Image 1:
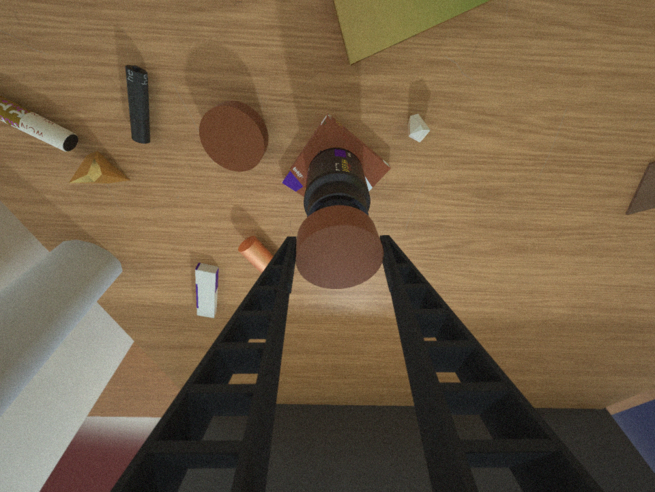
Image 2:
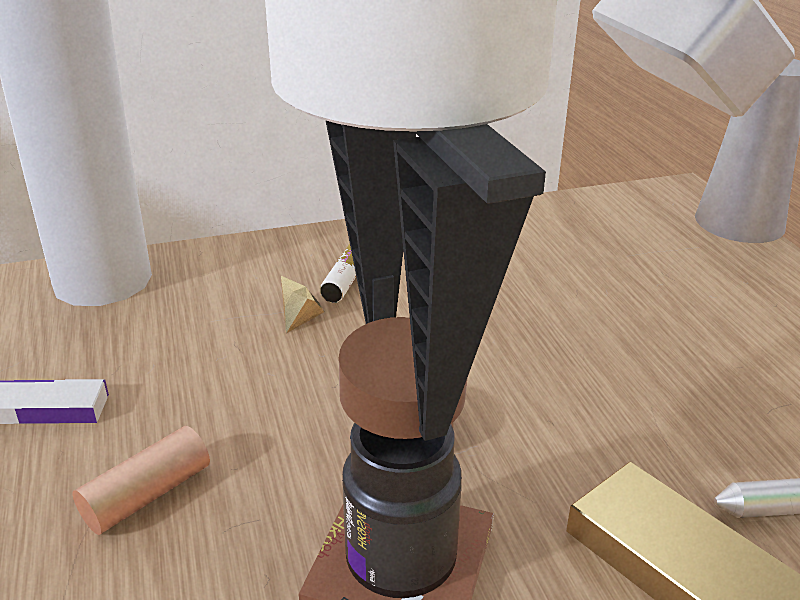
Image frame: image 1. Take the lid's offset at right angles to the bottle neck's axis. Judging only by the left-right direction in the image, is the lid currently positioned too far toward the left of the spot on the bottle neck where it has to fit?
Yes
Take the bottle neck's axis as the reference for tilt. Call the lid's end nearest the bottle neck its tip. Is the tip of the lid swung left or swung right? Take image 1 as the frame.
It's swung left.
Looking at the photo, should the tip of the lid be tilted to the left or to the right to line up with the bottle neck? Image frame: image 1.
To the right.
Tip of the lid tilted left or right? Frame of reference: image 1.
Left
